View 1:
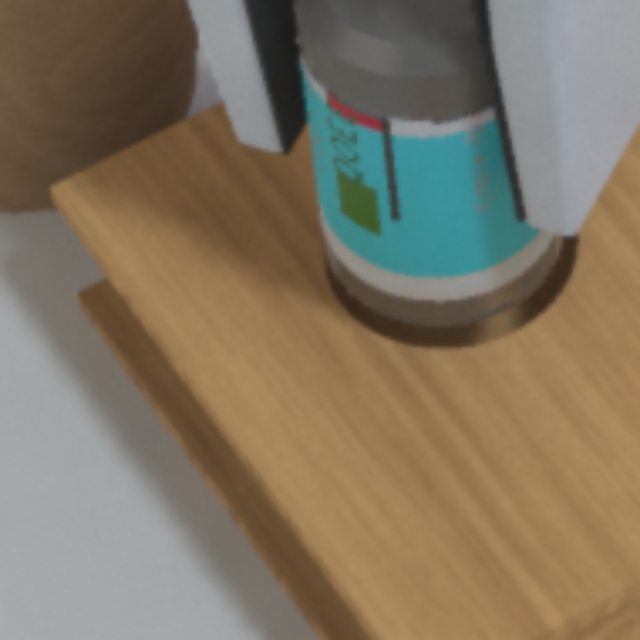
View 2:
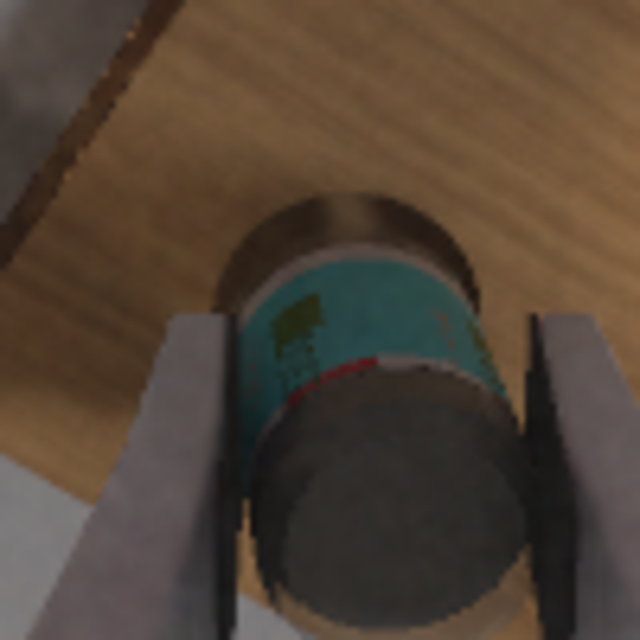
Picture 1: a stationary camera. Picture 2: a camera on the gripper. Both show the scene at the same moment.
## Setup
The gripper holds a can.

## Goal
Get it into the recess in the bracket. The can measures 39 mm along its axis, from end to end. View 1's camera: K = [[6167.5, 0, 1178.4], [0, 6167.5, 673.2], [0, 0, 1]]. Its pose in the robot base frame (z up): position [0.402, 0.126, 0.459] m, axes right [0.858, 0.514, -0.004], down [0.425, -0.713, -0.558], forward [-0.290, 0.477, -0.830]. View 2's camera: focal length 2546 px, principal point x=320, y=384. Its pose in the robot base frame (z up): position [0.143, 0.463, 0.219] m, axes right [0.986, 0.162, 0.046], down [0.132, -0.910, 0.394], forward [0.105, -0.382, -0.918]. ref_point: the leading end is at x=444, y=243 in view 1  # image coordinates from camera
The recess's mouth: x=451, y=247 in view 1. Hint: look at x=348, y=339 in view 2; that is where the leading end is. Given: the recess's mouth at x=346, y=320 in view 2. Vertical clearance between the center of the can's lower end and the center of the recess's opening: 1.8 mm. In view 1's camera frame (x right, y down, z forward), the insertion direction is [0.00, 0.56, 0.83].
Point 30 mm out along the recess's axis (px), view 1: x=415, y=33
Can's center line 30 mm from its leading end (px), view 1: x=424, y=34
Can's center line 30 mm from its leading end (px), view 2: x=390, y=492
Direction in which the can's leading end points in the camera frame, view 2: [-0.09, -0.39, 0.91]
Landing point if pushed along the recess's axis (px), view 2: x=347, y=331
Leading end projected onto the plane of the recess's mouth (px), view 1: x=446, y=255
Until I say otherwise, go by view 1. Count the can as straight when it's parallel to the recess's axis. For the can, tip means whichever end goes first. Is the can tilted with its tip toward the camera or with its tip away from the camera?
It's tilted 2° with its tip away from the camera.
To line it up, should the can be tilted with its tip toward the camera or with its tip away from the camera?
Tilt it 2° with its tip toward the camera.
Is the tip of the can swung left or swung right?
It's swung left.
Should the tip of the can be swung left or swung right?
It should be swung right.
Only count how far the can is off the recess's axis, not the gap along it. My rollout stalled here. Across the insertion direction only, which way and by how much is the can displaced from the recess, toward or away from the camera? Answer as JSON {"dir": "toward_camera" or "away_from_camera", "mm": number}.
{"dir": "toward_camera", "mm": 0.9}
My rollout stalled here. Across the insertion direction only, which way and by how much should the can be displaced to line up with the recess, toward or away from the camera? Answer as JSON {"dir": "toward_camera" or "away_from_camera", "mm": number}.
{"dir": "away_from_camera", "mm": 0.9}
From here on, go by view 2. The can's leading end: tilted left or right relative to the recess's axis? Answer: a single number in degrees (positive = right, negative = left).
-3
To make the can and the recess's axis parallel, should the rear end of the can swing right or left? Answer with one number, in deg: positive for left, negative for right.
3
